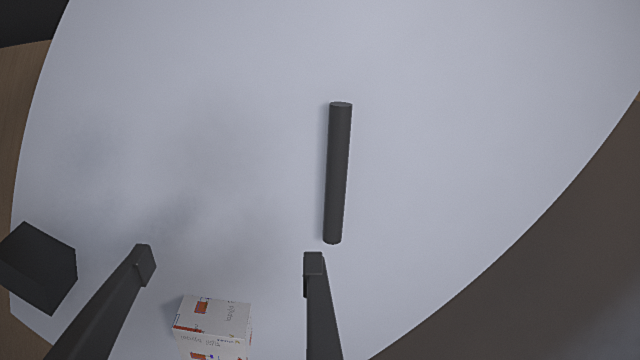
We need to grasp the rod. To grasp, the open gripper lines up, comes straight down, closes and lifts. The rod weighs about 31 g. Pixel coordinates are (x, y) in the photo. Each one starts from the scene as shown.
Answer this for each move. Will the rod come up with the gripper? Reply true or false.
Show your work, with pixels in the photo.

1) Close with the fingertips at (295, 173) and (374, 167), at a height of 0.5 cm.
Way in: clear.
The fingers overlap it by 1.4 cm from their tips.
Width at the pads: 1.9 cm
Once gripped, the pads press on it about 5° from head-on.
Weight: about 31 g
Center of mass: (336, 177), 0.5 cm horizontally from the middle of where it's gripped
The pads can hold that.
Answer: true

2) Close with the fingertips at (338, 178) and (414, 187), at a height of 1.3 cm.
Way in: a finger hits the rod at (336, 187).
Answer: false

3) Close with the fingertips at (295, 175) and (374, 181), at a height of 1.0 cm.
Way in: clear.
The fingers overlap it by 0.9 cm from their tips.
Width at the pads: 1.8 cm
Once gripped, the pads press on it about 5° from head-on.
Weight: about 31 g
Center of mass: (336, 177), 0.1 cm horizontally from the middle of where it's gripped
The pads can hold that.
Answer: true
